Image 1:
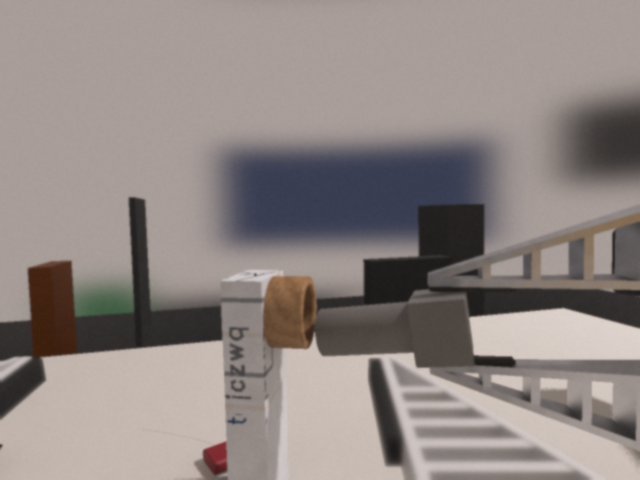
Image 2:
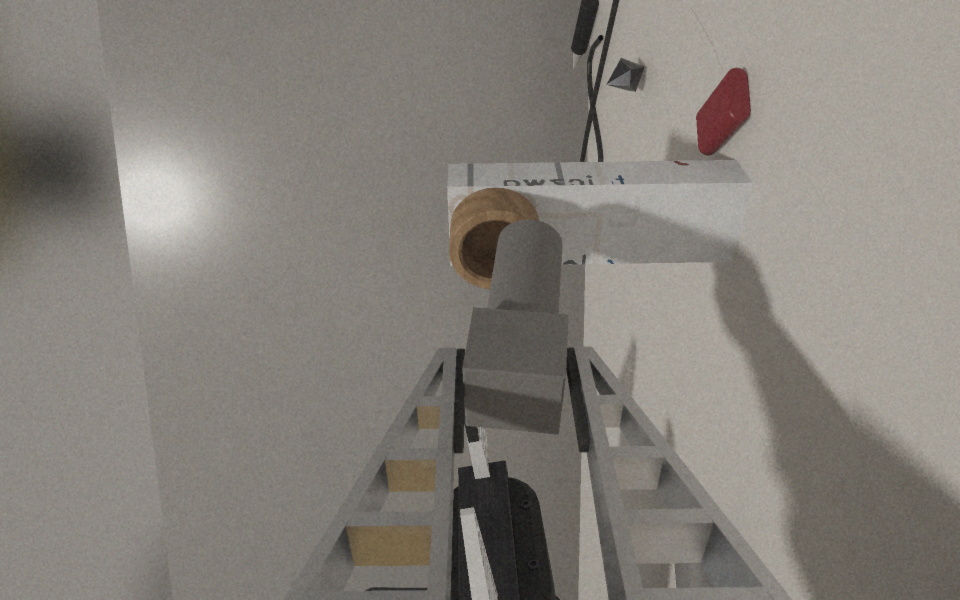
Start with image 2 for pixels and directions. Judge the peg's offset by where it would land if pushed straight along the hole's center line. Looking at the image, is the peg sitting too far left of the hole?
No
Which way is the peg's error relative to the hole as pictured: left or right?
Right
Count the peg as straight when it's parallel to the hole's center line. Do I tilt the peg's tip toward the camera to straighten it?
No.
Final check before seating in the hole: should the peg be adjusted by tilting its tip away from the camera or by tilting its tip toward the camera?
It should be adjusted by tilting its tip 8° away from the camera.
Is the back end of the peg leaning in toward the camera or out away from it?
away
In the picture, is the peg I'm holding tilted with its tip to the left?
No
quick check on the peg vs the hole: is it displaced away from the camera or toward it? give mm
toward the camera, 5 mm
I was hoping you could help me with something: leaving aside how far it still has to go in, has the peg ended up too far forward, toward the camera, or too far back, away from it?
forward
